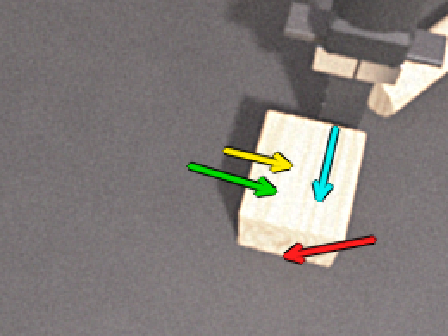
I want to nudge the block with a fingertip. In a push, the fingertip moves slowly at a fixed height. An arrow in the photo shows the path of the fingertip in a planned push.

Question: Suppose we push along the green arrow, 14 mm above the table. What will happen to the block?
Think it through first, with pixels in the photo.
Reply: The push goes from [190, 166] to [272, 190].
In the photo, it goes mostly right.
The center of mass is at [299, 190]. Projected to the push's height, it's at [297, 198].
The push's line passes through the center of mass.
Pushing right, through the center of mass, slides it with almost no turn.
Answer: It slides along with almost no turn.
